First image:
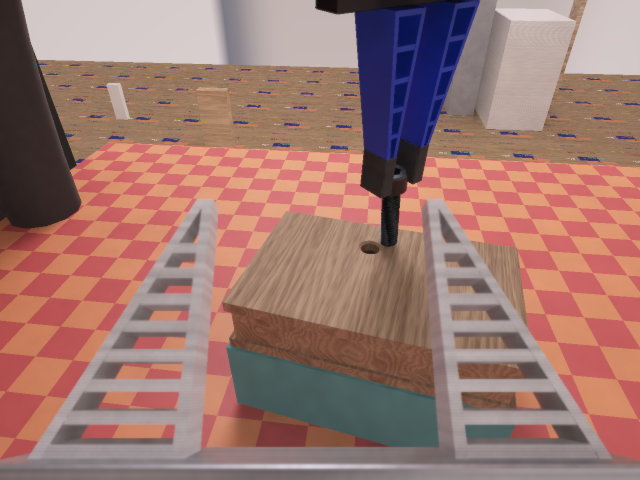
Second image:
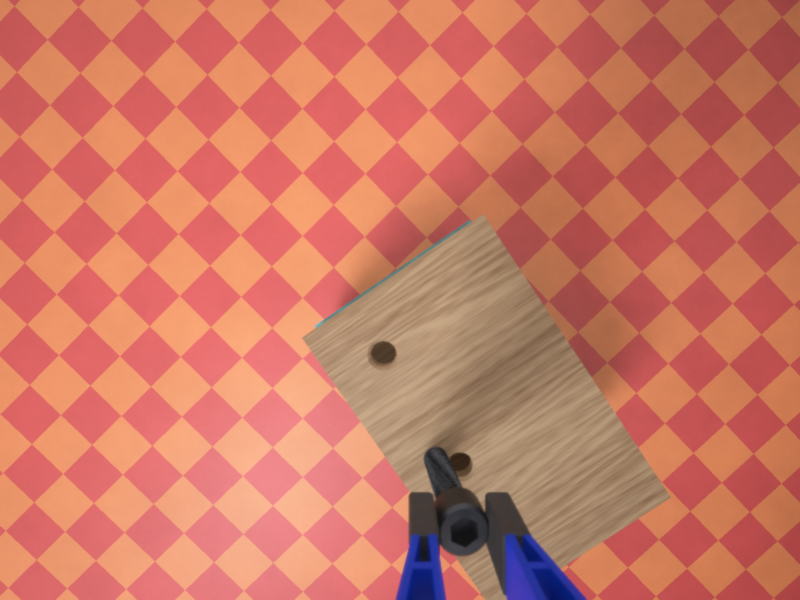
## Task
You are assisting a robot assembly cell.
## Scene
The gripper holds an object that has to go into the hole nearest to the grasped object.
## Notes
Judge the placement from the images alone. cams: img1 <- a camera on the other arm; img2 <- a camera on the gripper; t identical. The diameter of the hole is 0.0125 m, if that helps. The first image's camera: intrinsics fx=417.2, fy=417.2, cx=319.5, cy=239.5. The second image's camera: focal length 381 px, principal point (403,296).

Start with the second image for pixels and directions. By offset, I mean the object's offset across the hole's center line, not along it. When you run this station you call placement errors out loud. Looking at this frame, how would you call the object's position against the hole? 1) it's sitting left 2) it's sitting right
1
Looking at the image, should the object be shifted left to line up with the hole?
No
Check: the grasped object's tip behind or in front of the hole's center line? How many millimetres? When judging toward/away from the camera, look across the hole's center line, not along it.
in front, 7.8 mm
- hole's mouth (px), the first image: (370,247)
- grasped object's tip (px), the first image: (388,241)
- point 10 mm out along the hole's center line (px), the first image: (371,235)
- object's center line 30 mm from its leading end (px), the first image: (390,205)
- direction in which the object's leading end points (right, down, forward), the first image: [0.06, 0.77, 0.64]
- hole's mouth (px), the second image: (460,466)
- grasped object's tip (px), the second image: (435,457)
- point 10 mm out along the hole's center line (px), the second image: (463,477)
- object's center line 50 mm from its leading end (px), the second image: (460,522)
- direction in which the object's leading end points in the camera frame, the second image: [-0.09, -0.03, 1.00]
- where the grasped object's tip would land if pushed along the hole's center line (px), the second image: (435,456)
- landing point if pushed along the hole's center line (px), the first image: (388,243)
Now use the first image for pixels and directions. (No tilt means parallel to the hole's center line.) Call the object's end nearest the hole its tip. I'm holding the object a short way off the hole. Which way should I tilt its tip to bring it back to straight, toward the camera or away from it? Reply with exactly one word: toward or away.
toward
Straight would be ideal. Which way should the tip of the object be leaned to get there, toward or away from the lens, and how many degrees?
Toward the lens, 5°
